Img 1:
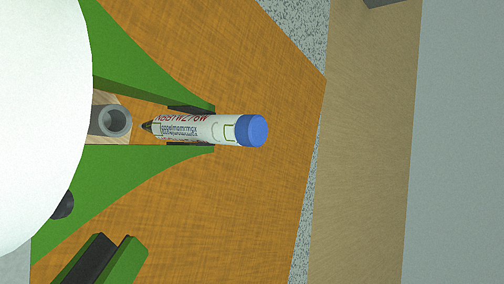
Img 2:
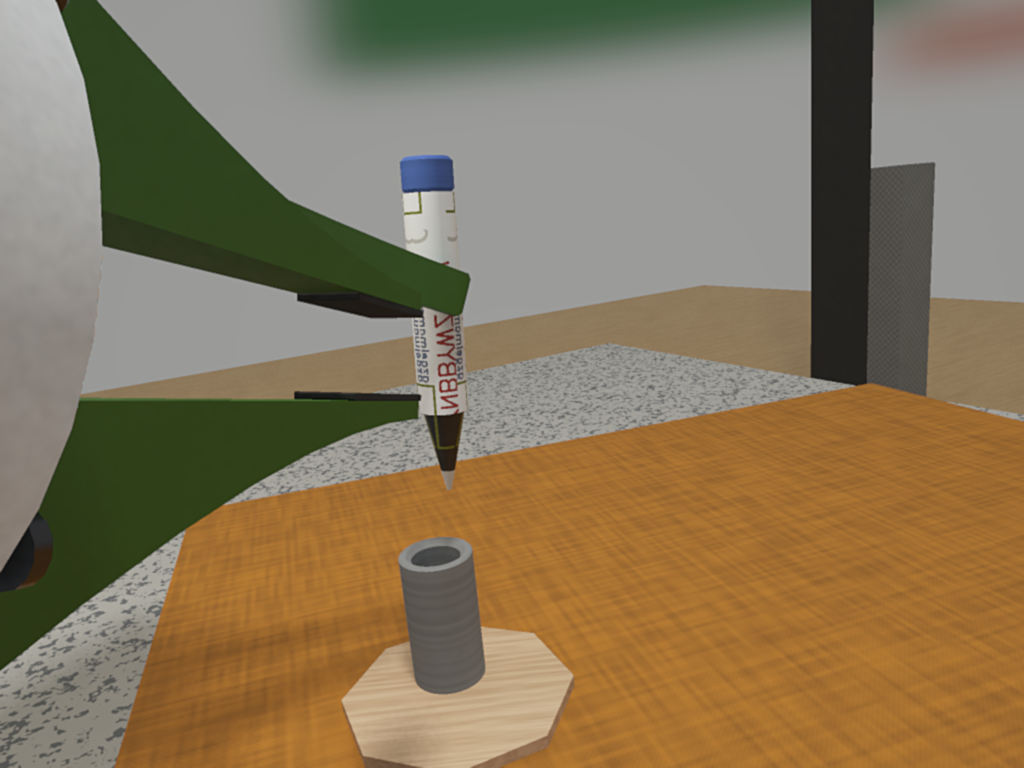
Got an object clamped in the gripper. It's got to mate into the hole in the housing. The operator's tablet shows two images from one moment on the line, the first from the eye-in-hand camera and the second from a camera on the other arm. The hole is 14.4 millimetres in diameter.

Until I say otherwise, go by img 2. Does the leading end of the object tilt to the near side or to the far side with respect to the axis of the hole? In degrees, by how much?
near side, 1°

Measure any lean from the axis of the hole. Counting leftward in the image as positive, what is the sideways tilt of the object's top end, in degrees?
-3°

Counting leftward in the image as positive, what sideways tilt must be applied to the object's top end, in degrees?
3°
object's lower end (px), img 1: (139, 125)
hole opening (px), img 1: (116, 120)
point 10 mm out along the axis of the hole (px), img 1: (123, 120)
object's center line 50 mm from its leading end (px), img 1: (194, 128)
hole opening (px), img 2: (435, 552)
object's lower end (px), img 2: (449, 489)
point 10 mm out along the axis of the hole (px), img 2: (431, 520)
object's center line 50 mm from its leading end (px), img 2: (437, 313)
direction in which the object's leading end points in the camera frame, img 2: [0.05, 0.98, 0.20]
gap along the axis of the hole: 19 mm
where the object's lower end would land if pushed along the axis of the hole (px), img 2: (456, 549)
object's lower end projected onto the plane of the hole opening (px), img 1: (124, 125)
